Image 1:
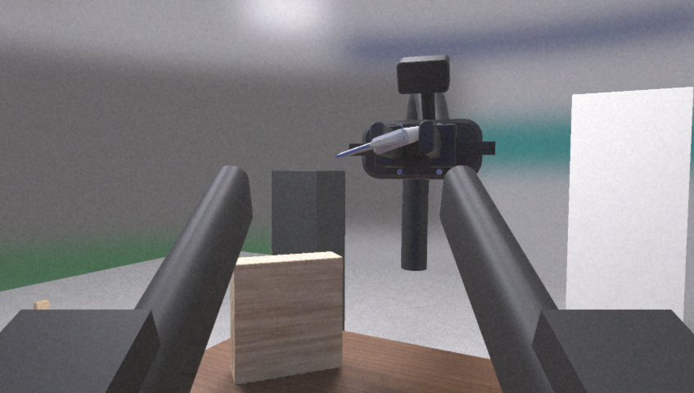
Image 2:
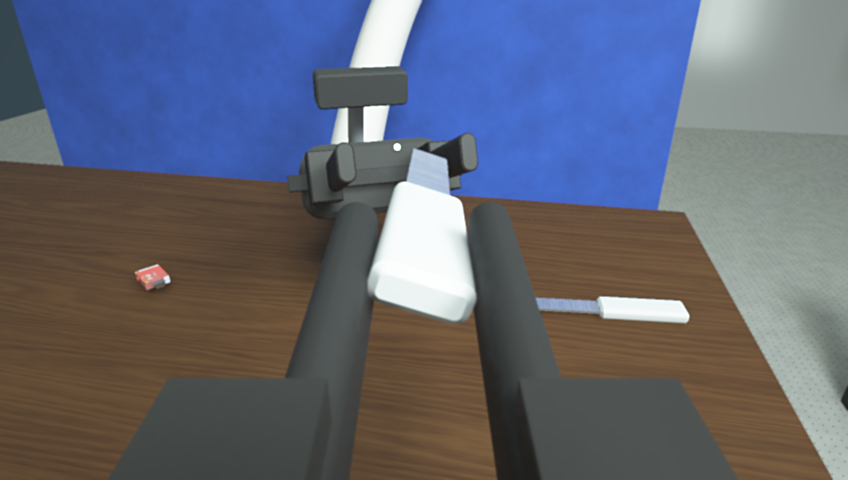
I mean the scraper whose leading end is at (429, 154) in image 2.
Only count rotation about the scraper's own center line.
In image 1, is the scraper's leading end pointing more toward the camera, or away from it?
toward
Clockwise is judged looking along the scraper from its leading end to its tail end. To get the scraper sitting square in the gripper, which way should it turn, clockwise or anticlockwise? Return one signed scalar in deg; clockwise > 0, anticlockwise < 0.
18.0
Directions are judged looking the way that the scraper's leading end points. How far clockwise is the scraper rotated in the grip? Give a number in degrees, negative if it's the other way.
18.0
